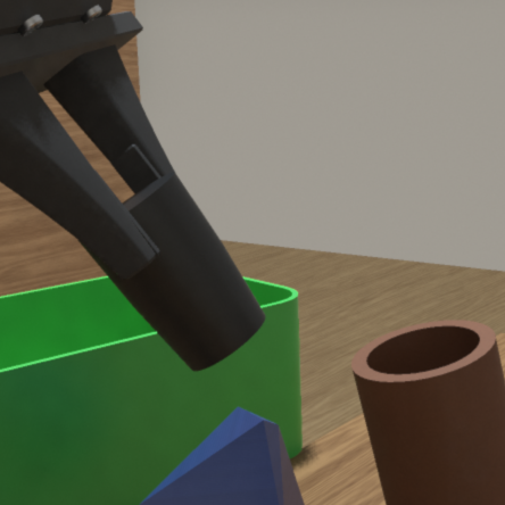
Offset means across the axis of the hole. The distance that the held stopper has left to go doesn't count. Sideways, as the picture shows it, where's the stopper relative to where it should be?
Too far left

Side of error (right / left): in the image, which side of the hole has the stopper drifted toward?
Left

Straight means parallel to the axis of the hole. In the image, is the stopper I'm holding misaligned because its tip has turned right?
Yes

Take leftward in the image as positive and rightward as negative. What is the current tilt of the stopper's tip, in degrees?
-20°

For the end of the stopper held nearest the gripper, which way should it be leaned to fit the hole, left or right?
right

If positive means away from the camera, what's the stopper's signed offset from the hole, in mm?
+19.7 mm
